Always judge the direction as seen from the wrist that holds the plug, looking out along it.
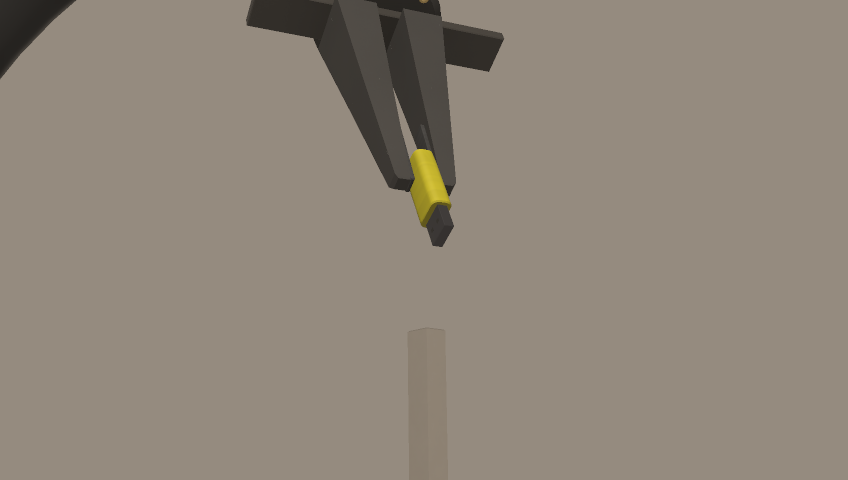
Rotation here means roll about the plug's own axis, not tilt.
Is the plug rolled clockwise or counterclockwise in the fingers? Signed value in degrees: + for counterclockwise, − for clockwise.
3
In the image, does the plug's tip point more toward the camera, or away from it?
Toward
